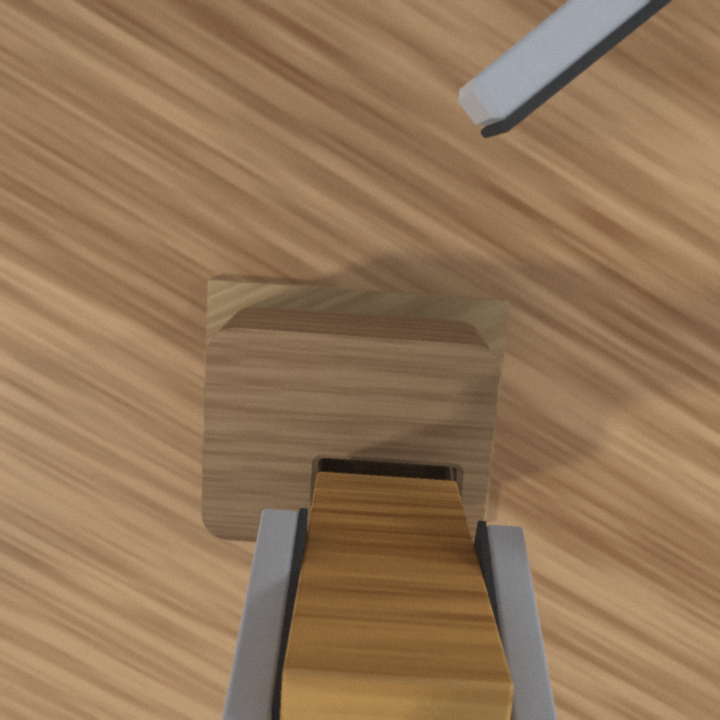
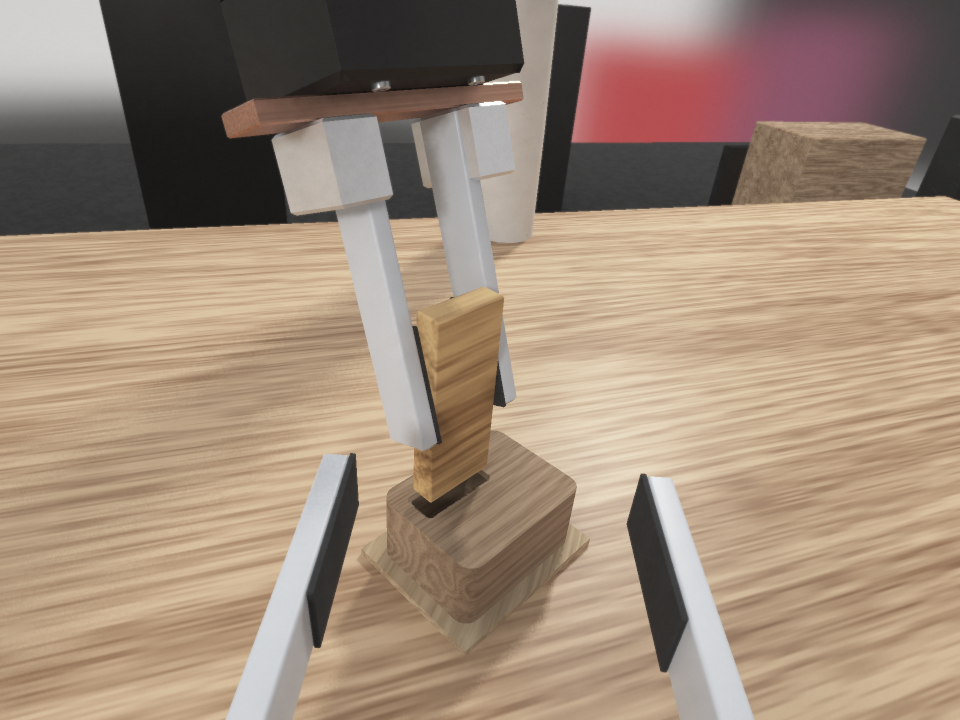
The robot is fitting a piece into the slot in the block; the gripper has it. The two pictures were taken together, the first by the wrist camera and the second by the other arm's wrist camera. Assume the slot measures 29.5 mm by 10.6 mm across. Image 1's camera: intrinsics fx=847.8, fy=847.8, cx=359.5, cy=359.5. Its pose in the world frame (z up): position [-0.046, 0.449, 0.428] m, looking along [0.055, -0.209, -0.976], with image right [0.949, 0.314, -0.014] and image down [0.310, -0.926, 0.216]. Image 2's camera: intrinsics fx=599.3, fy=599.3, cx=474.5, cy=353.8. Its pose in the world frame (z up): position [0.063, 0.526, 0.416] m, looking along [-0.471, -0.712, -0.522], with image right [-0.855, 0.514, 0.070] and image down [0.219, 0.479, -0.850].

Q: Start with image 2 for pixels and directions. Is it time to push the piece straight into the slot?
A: Yes. It's lined up and straight, so slide it straight in.
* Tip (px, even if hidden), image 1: [385, 497]
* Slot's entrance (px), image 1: [386, 488]
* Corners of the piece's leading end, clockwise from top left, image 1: [320, 473], [453, 483], [449, 520], [318, 511]
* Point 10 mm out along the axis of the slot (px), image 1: [387, 506]
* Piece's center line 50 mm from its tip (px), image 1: [391, 623]
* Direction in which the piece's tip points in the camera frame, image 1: [0.01, -0.22, 0.98]
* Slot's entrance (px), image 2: [450, 488]
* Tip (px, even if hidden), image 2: [451, 477]
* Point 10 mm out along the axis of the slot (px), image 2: [451, 468]
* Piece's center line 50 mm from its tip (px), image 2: [458, 362]
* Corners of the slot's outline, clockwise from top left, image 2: [410, 500], [468, 463], [488, 477], [429, 516]
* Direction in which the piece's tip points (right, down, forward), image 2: [-0.07, 0.85, 0.52]
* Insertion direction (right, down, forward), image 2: [-0.07, 0.85, 0.52]
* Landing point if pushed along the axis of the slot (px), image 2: [450, 487]
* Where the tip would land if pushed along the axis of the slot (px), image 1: [384, 488]
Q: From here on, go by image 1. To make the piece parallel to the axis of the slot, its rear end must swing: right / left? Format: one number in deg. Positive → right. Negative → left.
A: 0
